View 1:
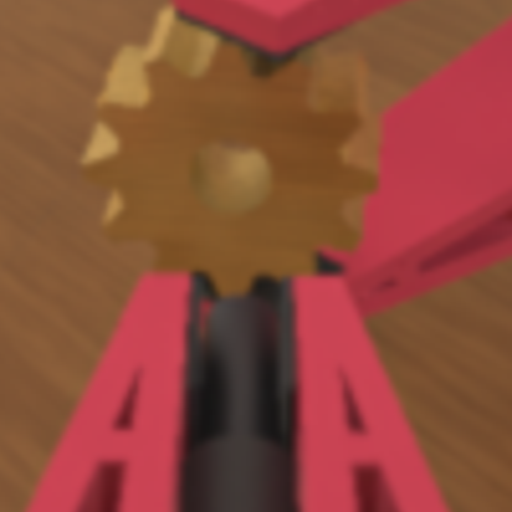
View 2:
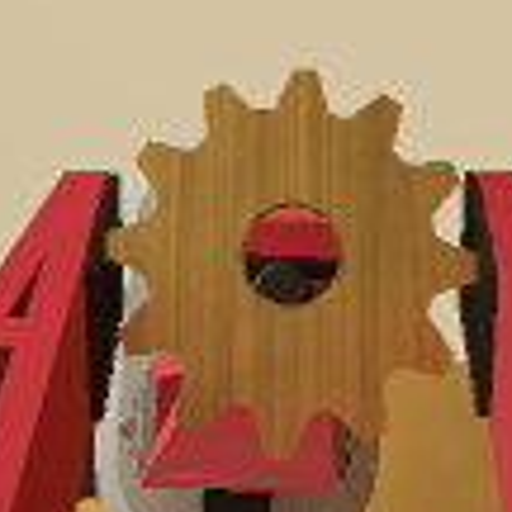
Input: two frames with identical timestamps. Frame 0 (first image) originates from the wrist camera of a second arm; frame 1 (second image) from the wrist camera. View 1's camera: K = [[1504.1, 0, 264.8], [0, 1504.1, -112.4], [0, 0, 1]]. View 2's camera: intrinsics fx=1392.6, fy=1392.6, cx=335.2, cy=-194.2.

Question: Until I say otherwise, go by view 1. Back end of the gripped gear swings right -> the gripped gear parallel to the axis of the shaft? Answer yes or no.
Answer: no
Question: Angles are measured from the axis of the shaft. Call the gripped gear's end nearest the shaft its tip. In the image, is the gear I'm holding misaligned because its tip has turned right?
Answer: No
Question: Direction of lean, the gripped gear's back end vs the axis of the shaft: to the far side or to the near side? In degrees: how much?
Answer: 3 deg to the near side
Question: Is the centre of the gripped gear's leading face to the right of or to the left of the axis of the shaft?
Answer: left
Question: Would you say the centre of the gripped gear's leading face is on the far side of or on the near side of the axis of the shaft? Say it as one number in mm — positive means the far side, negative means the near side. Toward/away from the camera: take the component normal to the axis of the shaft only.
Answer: -0.5
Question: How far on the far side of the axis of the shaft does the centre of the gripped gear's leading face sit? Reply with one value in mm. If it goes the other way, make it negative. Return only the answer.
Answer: -0.5
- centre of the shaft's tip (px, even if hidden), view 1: [241, 322]
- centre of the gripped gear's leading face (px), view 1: [229, 177]
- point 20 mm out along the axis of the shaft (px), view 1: [243, 215]
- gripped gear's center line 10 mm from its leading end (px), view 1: [239, 132]
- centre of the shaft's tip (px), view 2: [281, 293]
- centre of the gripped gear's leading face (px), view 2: [292, 256]
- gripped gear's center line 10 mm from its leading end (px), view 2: [292, 256]
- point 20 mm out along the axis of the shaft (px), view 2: [291, 279]
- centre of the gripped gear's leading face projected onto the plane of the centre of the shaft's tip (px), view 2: [277, 279]
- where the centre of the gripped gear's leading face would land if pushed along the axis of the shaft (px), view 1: [225, 318]
